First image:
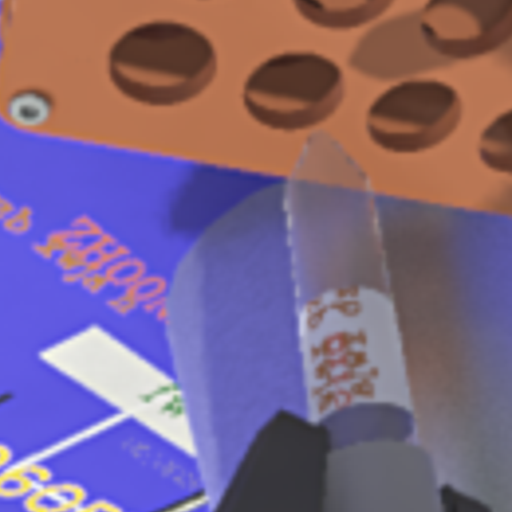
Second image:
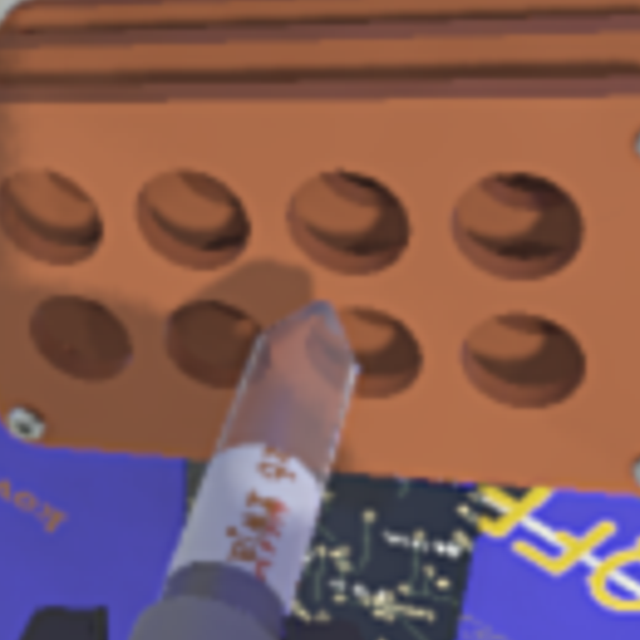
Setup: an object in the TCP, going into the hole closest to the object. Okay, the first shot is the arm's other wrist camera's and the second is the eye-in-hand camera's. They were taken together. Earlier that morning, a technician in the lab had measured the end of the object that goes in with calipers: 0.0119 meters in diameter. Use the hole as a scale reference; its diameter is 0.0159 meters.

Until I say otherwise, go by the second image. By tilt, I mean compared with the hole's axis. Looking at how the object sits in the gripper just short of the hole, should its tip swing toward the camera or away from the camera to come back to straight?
Its tip should swing 3° toward the camera.

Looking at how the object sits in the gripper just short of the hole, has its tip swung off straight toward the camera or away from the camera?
Its tip has swung 3° away from the camera.

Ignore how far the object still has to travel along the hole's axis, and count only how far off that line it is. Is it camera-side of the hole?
No.

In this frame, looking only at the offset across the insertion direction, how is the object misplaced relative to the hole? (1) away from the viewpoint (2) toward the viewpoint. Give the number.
1
